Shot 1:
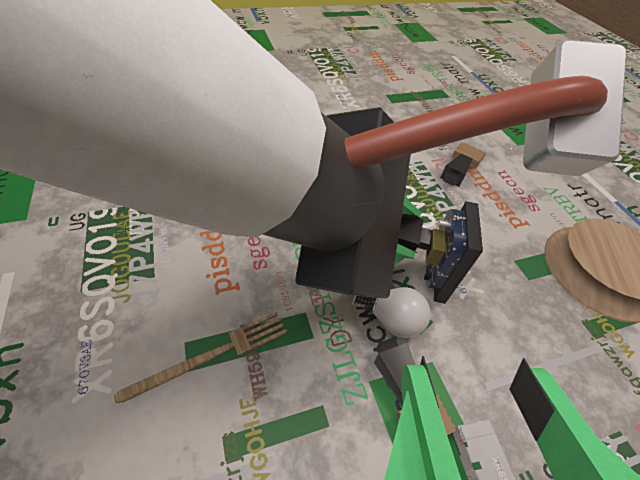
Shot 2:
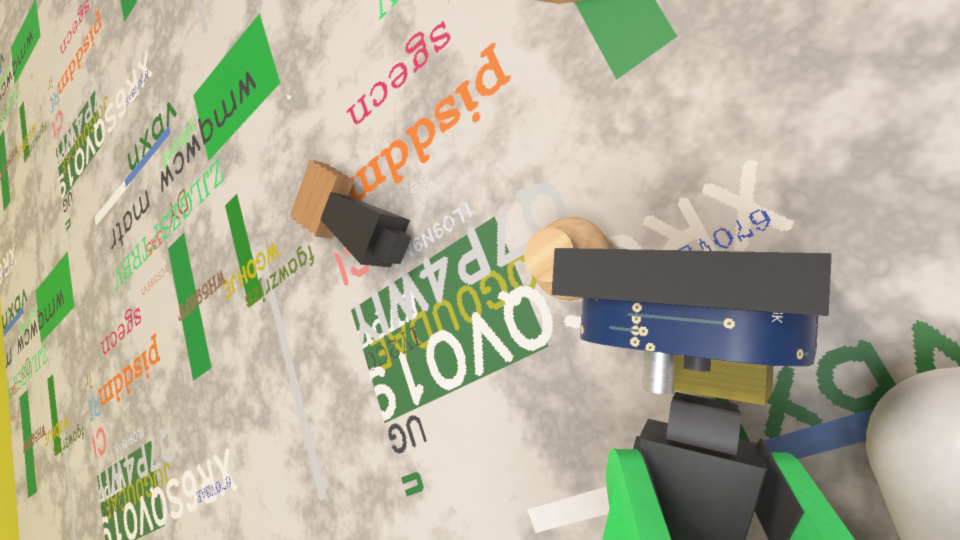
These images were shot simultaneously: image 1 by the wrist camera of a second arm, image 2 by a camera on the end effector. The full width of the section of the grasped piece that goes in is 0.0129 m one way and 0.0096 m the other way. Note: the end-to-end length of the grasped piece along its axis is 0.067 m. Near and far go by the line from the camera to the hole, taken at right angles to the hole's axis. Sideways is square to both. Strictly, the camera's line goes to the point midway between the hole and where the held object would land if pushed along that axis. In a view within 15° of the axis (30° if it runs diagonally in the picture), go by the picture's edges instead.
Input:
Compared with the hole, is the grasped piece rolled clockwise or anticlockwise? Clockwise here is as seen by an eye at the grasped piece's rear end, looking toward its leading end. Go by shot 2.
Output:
clockwise

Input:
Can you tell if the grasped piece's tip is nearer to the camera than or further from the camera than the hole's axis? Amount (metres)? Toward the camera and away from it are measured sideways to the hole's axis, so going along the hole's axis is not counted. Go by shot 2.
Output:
0.0052 m nearer

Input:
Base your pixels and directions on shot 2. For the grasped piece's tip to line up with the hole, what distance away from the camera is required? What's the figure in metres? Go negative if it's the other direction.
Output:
0.0052

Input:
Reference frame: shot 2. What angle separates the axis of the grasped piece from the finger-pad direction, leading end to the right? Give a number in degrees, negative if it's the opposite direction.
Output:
6

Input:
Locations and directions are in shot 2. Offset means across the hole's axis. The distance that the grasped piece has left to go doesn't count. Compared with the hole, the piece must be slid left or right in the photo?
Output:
Right

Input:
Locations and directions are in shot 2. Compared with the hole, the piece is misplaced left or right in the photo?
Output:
Left

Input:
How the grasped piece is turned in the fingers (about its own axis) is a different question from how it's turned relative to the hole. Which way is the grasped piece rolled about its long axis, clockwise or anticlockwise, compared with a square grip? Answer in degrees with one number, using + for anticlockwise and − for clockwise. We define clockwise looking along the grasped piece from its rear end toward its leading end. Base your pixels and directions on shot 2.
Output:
24

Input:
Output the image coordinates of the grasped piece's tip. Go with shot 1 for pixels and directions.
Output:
[429, 240]

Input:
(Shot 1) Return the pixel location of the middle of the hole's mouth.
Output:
[429, 245]

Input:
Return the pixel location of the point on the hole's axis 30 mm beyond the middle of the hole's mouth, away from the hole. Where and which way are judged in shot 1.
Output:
[390, 237]

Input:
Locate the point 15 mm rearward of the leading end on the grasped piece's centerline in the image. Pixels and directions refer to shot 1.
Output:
[409, 235]

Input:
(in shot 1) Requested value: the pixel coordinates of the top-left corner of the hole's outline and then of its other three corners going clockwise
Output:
[431, 233], [431, 248], [426, 257], [427, 242]

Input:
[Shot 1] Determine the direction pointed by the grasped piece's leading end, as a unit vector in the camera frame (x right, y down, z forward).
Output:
[0.96, 0.26, -0.10]

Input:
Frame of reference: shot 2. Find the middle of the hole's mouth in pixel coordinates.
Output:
[714, 390]

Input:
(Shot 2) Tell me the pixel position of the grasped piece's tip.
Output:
[705, 401]

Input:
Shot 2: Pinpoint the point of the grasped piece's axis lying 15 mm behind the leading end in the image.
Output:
[696, 473]

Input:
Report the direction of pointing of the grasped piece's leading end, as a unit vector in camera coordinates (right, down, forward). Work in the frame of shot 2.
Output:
[0.13, -0.99, -0.01]

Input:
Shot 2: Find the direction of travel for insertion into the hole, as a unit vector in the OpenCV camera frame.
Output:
[0.07, -1.00, 0.03]

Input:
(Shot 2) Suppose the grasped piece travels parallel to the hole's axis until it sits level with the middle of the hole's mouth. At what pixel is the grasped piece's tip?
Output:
[706, 392]

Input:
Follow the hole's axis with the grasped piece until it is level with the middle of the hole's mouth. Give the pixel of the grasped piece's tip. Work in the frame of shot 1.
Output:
[431, 240]
